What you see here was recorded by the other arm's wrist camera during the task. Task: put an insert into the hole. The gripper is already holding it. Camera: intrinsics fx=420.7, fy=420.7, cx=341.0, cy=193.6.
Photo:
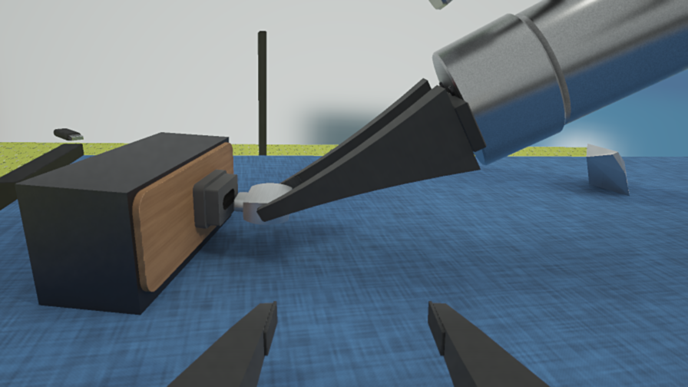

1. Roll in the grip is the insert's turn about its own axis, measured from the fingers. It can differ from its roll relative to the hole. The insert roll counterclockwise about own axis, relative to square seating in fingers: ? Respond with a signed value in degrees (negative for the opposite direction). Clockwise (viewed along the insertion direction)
0
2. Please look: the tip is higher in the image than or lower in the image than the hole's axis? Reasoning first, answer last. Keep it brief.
Tip at (236, 201), hole at (229, 198)
Gap along the axis ≈ 3.0 mm
Pushed straight in, it lands at (231, 201)
Its miss has a component of 2.0 px down in the image
Scale that way ≈ 1.72 px/mm
Offset = 2.0 / 1.72 = 1.2 mm
=> Lower
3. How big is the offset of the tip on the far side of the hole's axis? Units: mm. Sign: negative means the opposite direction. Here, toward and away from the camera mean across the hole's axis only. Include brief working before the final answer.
Tip at (236, 201), hole at (229, 198)
Gap along the axis ≈ 3.0 mm
Pushed straight in, it lands at (231, 201)
Its miss has a component of 3.0 px away from the camera
Scale that way ≈ 0.56 px/mm
Offset = 3.0 / 0.56 = 5.4 mm
=> 5.4
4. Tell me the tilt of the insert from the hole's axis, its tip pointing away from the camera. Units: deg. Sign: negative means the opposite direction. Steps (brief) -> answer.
If it were straight, the insert would be seen about 73° from end-on
It's seen about 79° from end-on
Its back end leans 79 - 73 = 6° away from the camera, so its tip points toward the camera
=> -6
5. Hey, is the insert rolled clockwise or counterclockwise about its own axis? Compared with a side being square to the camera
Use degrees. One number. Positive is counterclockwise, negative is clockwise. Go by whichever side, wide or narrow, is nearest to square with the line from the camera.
20
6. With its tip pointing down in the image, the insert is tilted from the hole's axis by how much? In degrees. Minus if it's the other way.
3
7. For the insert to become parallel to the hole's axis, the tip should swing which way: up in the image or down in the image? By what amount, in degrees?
Up, 3 degrees
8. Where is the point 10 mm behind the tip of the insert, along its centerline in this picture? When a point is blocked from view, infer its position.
(254, 202)
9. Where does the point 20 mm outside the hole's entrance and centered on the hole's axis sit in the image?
(263, 201)
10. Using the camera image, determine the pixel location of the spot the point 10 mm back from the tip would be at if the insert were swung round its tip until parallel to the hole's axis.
(253, 202)
